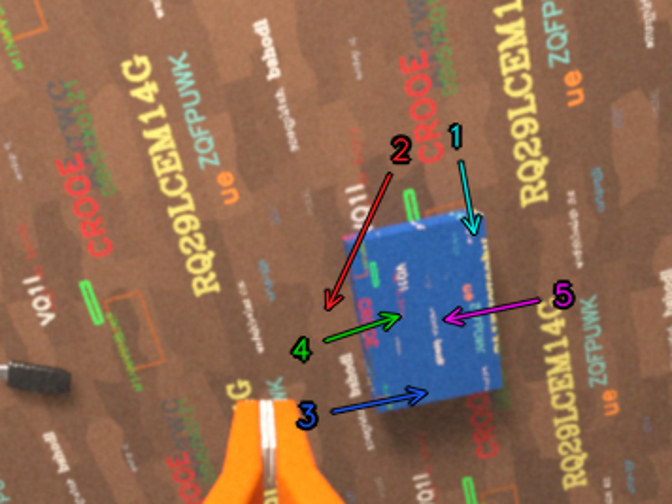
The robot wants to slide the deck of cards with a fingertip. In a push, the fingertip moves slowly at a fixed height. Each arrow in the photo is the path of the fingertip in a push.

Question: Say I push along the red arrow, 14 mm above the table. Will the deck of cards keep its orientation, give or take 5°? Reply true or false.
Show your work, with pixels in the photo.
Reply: The push goes from (389, 174) to (328, 307).
In the photo, it goes mostly down.
The center of mass is at (422, 312). Projected to the push's height, it's at (425, 315).
The push's line passes left of the center of mass.
Pushing down, left of the center of mass, turns it counterclockwise.
Answer: false
